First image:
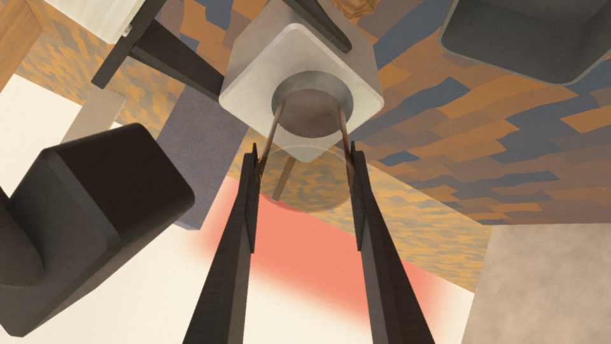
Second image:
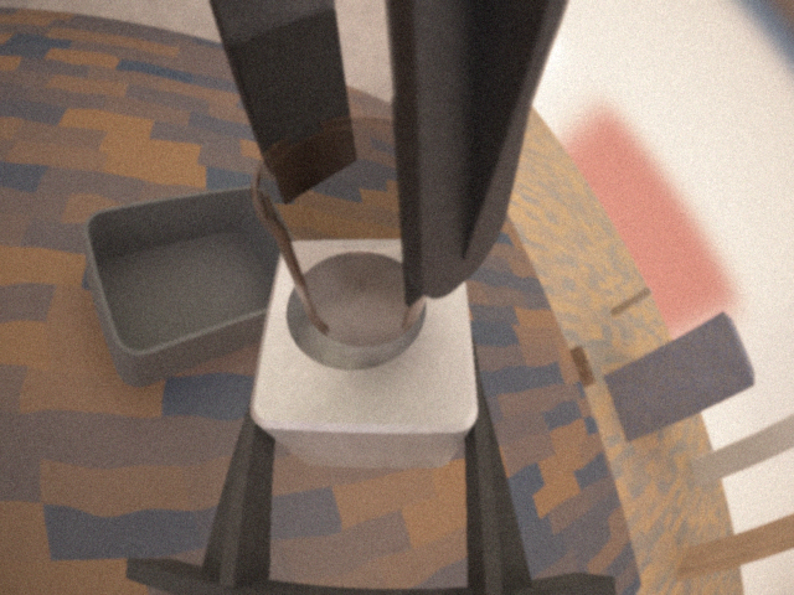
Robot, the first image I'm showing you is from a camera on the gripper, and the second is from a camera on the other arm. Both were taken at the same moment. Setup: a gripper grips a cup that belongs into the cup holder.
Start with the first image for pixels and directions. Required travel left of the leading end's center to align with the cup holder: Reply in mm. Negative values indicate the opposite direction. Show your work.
Leading end at [310, 116], cup holder at [312, 106]
Gap along the axis ≈ 4.1 mm
Pushed straight in, it lands at [310, 111]
Its miss has a component of 2.0 px left
Scale that way ≈ 2.21 px/mm
Offset = 2.0 / 2.21 = 0.9 mm
Answer: -0.9
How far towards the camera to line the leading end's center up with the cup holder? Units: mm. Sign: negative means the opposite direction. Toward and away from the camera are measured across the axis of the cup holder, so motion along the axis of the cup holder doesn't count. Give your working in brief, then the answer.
The first image: leading end at [310, 116], cup holder at [312, 106]
The second image: leading end at [363, 292], cup holder at [355, 305]
Let g be the gap along the axis, d the offset away from the first image's camera, and s the offset to the right in the first image
s ≈ -0.9 mm
In the first image it looks 4.5 mm out along the axis: 0.59 g + 0.81 d = 4.5
In the second image it looks 2.7 mm across the axis (right is positive): 0.85 d - 0.52 s = 2.7
Solving: g = 4.0 mm, d = 2.6 mm
Answer: 2.6
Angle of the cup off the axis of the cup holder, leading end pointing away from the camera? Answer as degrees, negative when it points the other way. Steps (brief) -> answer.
Leading end at [310, 116]
30 mm back along its center line: [306, 166]
If it were straight, that would be at [310, 163]
The difference has a component of 2.8 px away from the camera
At about 1.81 px/mm, that's 2.8 / 1.81 = 1.5 mm
Its tail end leans asin(1.5 / 30) = 3° that way, so its leading end points towards the camera
Answer: -3
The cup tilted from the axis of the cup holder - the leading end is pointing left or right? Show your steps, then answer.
Leading end at [310, 116]
30 mm back along its center line: [306, 166]
If it were straight, that would be at [310, 163]
The difference has a component of 3.7 px left
At about 2.52 px/mm, that's 3.7 / 2.52 = 1.5 mm
Its tail end leans asin(1.5 / 30) = 3° that way, so its leading end points right
Answer: right
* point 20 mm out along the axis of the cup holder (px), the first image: [312, 135]
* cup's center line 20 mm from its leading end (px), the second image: [362, 238]
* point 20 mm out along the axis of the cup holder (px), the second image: [346, 255]
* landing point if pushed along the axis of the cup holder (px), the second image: [364, 301]
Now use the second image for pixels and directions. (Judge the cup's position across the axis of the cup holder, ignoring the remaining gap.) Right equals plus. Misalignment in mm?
2.7 mm
